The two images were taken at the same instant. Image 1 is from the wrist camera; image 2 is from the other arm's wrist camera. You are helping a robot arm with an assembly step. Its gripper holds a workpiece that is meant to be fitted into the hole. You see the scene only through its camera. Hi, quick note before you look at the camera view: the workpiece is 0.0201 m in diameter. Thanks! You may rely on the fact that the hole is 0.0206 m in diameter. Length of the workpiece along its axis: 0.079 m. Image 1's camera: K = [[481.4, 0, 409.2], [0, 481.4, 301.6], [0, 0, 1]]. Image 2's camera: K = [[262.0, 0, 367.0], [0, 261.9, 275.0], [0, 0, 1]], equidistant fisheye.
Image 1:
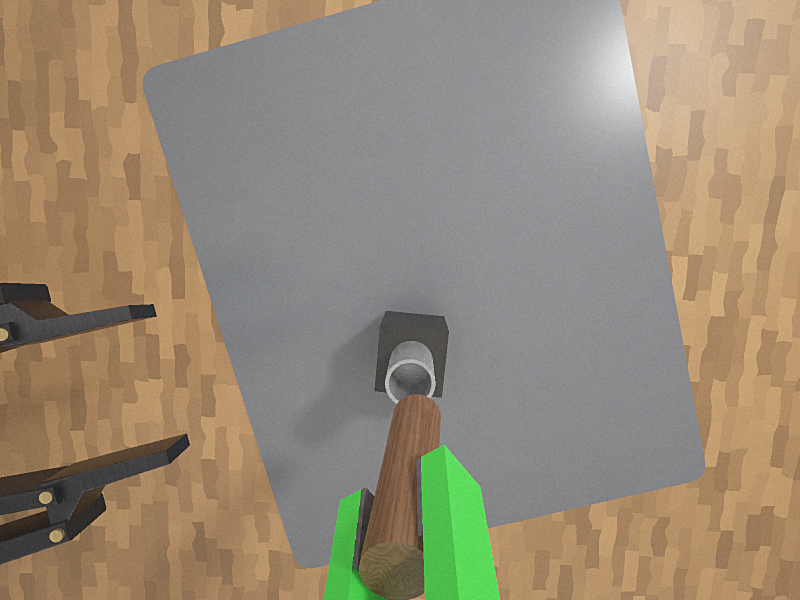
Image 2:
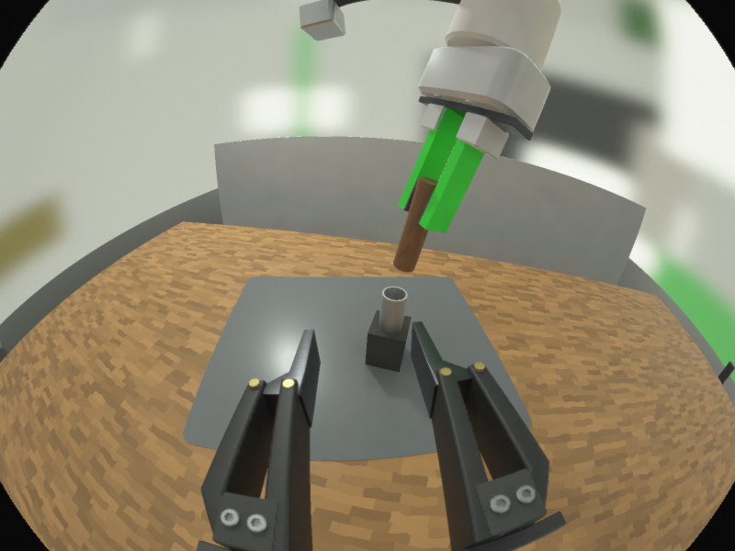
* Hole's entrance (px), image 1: (410, 383)
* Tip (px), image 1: (417, 415)
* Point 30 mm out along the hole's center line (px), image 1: (409, 406)
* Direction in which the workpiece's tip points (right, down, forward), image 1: [0.09, -0.30, 0.95]
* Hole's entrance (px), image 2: (394, 293)
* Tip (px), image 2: (403, 265)
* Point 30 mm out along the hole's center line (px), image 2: (398, 265)
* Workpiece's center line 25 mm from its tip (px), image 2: (412, 241)
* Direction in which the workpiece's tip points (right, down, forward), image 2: [-0.20, 0.78, 0.59]
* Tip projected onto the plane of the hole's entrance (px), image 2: (400, 292)
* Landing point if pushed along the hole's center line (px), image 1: (417, 392)
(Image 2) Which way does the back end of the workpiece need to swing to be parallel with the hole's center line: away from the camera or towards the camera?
Away
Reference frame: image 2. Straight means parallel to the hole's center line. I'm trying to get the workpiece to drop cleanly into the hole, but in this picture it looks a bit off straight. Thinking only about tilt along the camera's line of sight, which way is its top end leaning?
Toward the camera
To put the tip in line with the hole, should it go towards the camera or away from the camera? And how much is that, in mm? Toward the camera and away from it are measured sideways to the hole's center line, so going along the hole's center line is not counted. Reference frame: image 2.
Towards, 3 mm
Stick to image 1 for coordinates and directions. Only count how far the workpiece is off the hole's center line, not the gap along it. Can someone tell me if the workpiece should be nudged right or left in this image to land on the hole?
It should be nudged left.
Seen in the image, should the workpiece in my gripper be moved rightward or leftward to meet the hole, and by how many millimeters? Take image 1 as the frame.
Leftward, 3 mm
